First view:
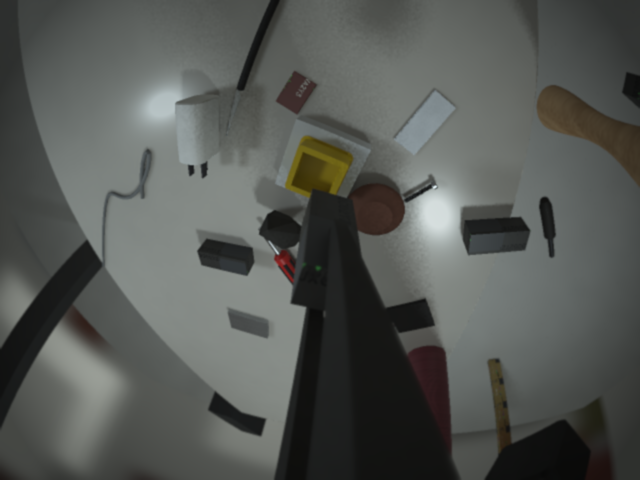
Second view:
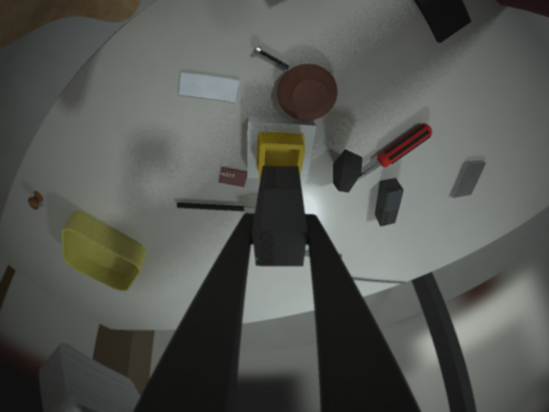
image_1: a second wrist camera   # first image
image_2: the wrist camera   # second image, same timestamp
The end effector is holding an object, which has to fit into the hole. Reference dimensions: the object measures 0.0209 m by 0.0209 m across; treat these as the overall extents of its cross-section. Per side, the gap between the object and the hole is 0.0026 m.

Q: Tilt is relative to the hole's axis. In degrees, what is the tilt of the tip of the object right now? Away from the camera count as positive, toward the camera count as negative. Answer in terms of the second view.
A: +9°

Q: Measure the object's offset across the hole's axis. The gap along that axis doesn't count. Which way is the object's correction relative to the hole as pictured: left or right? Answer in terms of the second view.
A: Right

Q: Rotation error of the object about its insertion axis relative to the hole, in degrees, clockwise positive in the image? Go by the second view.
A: -4

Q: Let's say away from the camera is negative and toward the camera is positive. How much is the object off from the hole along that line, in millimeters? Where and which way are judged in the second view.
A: +14.4 mm

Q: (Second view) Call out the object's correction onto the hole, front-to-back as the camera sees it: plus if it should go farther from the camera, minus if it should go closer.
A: +14.4 mm

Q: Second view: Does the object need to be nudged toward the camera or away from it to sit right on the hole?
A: Away from it

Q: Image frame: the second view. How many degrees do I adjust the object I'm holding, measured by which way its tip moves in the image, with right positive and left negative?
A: -4°

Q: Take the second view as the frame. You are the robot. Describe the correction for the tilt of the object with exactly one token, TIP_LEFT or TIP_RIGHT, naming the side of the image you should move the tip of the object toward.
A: TIP_LEFT
